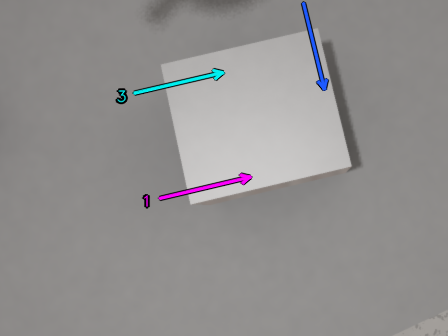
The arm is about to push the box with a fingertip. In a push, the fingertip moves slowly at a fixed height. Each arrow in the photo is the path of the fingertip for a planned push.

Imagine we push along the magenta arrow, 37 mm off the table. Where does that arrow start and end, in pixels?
From [160, 198] to [249, 177]

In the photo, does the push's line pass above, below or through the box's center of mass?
Below it

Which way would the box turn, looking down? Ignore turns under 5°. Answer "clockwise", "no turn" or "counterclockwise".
counterclockwise
